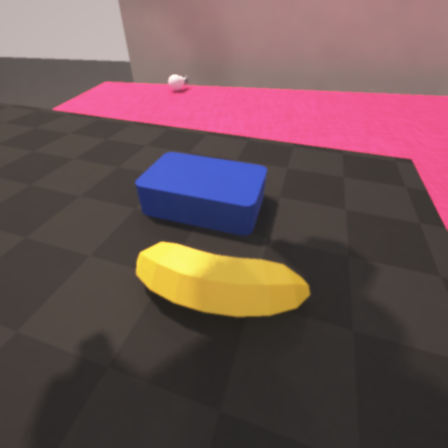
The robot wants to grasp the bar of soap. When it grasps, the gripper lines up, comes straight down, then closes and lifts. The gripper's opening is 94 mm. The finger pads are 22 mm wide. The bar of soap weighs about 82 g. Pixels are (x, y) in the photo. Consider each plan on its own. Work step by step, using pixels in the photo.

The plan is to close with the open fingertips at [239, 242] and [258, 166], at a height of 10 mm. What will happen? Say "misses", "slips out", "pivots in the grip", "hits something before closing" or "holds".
Way in: clear.
The fingers overlap it by 14 mm from their tips.
Width at the pads: 52 mm
Once gripped, the pads press on it head-on.
Weight: about 82 g
Center of mass: [204, 189], 35 mm horizontally from the middle of where it's gripped
The pads can hold that.
Answer: holds

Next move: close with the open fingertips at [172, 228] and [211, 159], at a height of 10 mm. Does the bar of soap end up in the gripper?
Way in: clear.
The fingers overlap it by 14 mm from their tips.
Width at the pads: 54 mm
Once gripped, the pads press on it head-on.
Weight: about 82 g
Center of mass: [204, 189], 8 mm horizontally from the middle of where it's gripped
The pads can hold that.
Answer: Yes

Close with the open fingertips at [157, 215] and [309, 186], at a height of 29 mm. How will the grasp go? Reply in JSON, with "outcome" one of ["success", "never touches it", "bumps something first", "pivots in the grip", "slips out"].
Way in: clear.
Between the pads: nothing. They close 5 mm short of it.
Answer: {"outcome": "never touches it"}

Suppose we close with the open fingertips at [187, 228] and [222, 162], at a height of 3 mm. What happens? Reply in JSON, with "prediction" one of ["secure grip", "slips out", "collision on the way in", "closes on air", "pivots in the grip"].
Way in: clear.
The fingers overlap it by 21 mm from their tips.
Width at the pads: 52 mm
Once gripped, the pads press on it head-on.
Weight: about 82 g
Center of mass: [204, 189], 2 mm horizontally from the middle of where it's gripped
The pads can hold that.
Answer: {"prediction": "secure grip"}

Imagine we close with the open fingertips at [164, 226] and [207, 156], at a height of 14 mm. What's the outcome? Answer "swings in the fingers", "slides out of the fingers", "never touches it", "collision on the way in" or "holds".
Way in: clear.
The fingers overlap it by 10 mm from their tips.
Width at the pads: 54 mm
Once gripped, the pads press on it head-on.
Weight: about 82 g
Center of mass: [204, 189], 11 mm horizontally from the middle of where it's gripped
The pads can hold that.
Answer: holds

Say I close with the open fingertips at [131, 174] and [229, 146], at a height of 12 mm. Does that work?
Way in: clear.
The fingers overlap it by 12 mm from their tips.
They meet a corner or a slope.
That's too steep for friction to hold.
Answer: No.
